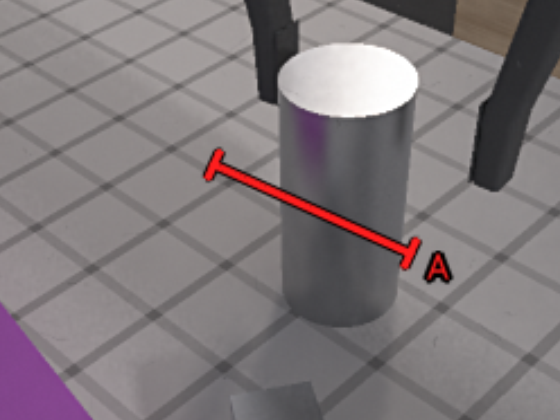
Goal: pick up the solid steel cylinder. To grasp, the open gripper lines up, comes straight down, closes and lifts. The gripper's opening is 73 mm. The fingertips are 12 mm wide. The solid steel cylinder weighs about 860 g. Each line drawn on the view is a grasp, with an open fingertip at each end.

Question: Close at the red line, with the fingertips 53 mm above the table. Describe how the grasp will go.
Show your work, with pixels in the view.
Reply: Open fingertips: [213, 164] and [410, 253]
Way in: clear.
The fingers overlap it by 31 mm from their tips.
They meet a corner or a slope.
That's too steep for friction to hold.
Answer: It slips out as the fingers close.
